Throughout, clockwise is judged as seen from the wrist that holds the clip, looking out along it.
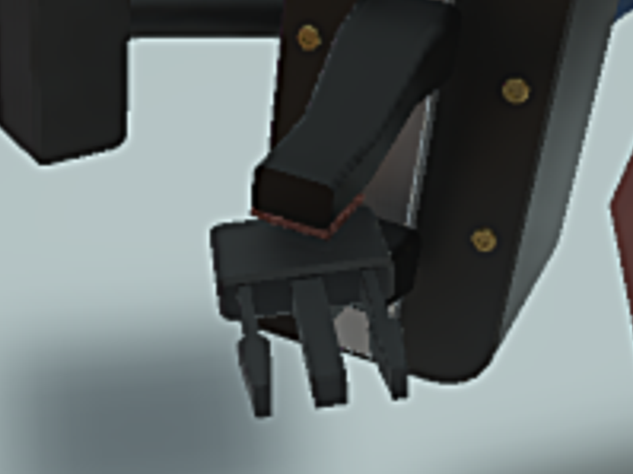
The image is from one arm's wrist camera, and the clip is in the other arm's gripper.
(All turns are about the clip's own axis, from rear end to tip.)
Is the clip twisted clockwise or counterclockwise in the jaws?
clockwise
